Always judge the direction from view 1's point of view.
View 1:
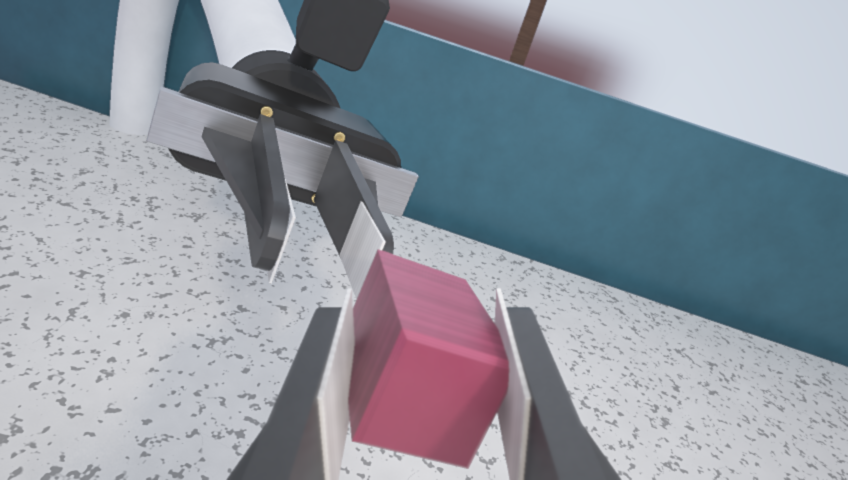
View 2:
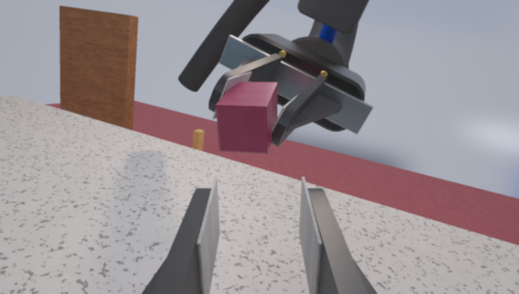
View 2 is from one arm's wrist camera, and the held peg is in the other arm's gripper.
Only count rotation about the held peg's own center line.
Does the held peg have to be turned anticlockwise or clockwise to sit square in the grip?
Anticlockwise
